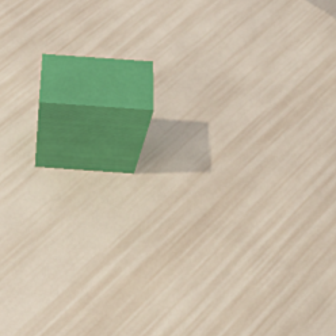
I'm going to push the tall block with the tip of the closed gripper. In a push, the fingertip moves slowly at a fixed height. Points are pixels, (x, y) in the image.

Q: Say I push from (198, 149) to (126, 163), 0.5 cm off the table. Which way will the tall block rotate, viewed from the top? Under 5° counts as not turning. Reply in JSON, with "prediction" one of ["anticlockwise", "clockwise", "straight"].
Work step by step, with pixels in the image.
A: In the image, it goes mostly left.
The center of mass is at (90, 117). Projected to the push's height, it's at (85, 143).
The push's line passes below the center of mass.
Pushing left, below the center of mass, turns it clockwise.
Answer: {"prediction": "clockwise"}
